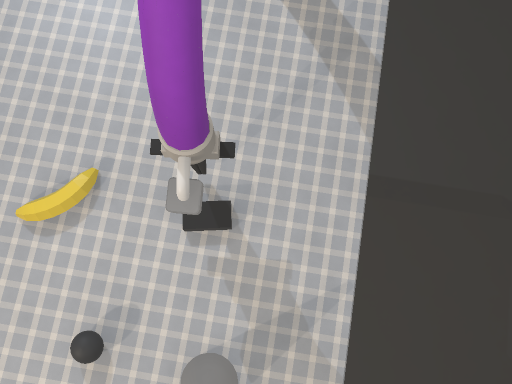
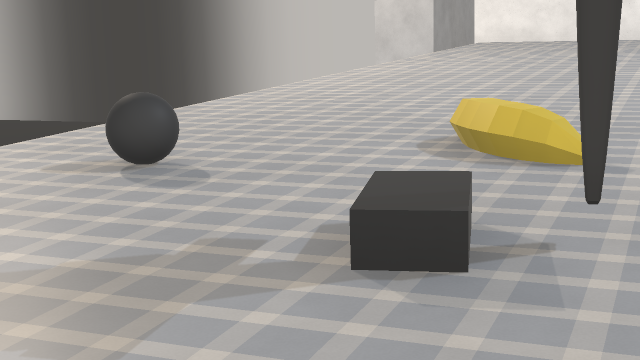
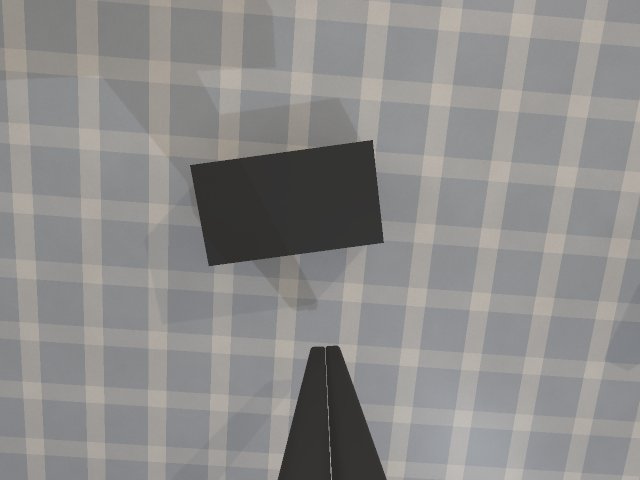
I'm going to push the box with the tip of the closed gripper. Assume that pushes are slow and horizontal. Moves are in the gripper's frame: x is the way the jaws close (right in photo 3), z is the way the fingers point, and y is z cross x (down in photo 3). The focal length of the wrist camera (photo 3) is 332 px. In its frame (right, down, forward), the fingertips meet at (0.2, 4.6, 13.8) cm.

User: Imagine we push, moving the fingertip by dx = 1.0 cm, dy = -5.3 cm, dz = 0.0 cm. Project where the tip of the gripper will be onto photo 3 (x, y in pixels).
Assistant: (345, 222)

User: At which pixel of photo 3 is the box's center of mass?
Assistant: (290, 203)

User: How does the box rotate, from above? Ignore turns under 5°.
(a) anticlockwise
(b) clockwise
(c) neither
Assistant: a

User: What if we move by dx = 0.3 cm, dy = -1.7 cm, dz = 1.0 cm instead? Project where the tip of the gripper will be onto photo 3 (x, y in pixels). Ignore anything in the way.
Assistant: (330, 302)
